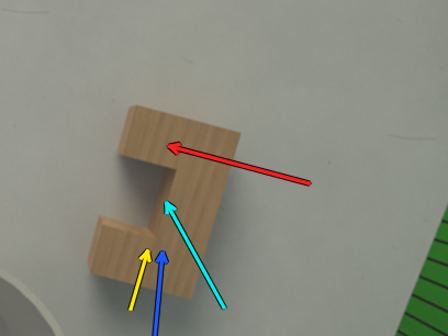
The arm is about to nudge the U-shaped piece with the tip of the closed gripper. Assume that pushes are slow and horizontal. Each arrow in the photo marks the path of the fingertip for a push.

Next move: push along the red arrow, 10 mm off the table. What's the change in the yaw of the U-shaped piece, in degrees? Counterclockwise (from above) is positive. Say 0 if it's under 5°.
38
